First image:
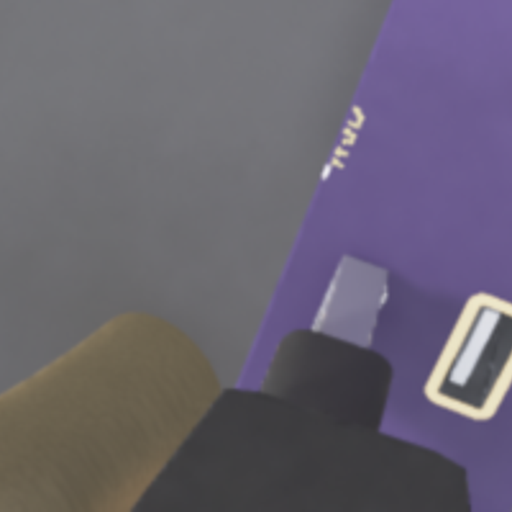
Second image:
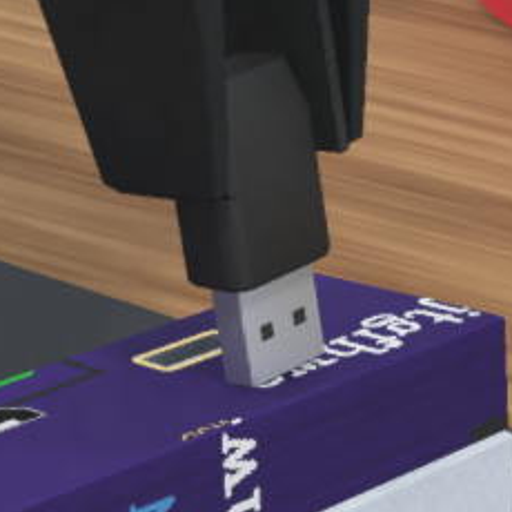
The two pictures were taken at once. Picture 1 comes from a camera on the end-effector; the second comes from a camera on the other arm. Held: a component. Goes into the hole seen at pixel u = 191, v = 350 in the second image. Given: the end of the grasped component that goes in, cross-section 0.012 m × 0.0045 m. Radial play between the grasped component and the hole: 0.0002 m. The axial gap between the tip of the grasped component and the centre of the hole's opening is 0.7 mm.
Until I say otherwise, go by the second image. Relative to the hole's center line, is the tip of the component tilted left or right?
right
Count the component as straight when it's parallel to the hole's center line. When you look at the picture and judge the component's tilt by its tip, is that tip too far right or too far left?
The tip is too far right.
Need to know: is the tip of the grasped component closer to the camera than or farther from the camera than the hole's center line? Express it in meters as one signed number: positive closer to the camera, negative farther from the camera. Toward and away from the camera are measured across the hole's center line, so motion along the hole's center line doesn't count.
0.0095
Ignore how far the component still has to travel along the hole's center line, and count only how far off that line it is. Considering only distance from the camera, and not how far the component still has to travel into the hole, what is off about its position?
It is too close to the camera
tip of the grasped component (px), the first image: (345,311)
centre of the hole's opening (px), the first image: (481,358)
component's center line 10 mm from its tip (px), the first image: (320,390)
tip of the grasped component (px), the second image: (276,368)
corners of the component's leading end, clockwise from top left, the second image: (225,383), (297,347), (326,353), (254,389)
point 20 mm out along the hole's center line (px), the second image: (181,187)
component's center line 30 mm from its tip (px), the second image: (236,114)
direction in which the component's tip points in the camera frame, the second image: [0.18, 0.96, 0.20]
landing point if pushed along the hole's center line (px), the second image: (276,374)
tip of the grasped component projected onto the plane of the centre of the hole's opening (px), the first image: (348,305)
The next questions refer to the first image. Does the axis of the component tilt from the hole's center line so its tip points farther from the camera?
yes
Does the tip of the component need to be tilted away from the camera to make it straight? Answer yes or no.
no
